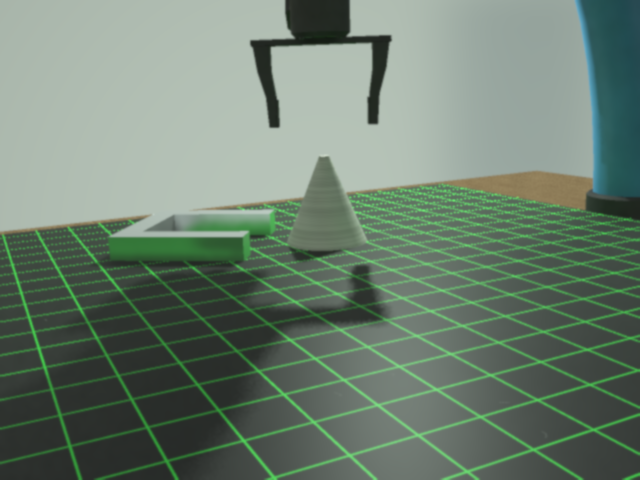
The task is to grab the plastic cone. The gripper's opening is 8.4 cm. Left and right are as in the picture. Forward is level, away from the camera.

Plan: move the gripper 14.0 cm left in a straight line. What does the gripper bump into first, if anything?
Nothing
